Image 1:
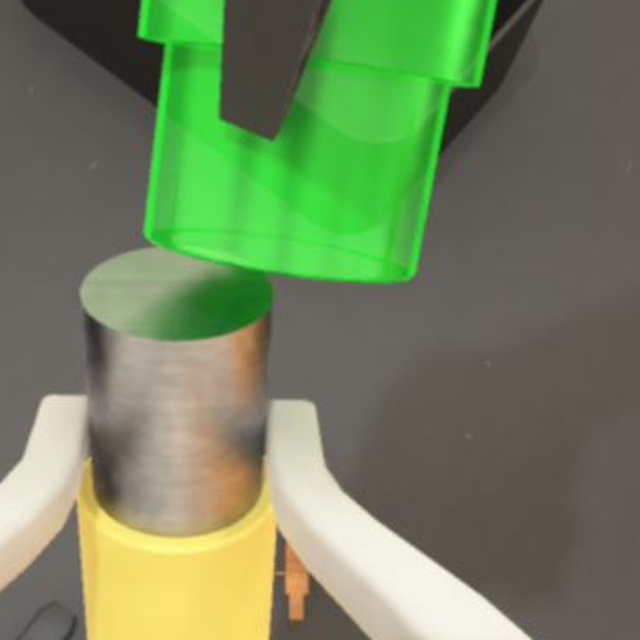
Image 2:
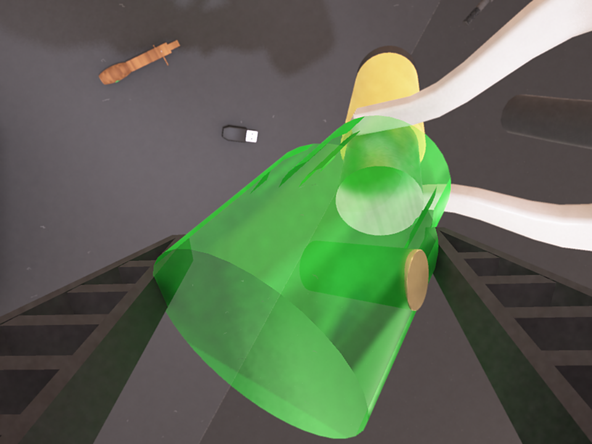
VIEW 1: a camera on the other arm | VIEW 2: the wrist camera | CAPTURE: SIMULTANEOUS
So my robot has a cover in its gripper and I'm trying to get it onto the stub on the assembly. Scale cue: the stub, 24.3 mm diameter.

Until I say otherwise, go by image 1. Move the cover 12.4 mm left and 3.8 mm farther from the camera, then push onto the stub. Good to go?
No. Tilt the cover's rear end 6.4 degrees left and 18.9 degrees closer to the camera, pivoting on its leading end. Then make that move, and push it straight on.

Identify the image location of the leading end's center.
(279, 253)

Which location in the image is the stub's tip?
(177, 290)

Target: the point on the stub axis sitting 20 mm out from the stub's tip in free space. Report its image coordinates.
(176, 138)

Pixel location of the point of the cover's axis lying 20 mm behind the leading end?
(305, 79)

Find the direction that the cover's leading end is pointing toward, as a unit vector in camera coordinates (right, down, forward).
[-0.14, 0.95, 0.29]

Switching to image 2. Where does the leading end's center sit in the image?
(381, 179)

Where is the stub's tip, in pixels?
(378, 203)

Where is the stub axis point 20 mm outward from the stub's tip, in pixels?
(375, 252)

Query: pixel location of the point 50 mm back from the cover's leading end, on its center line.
(261, 333)

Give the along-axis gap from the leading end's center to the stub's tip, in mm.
7.6 mm

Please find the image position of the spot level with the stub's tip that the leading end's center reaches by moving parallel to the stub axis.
(382, 163)

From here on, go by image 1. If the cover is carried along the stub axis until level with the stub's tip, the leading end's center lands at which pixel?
(276, 308)
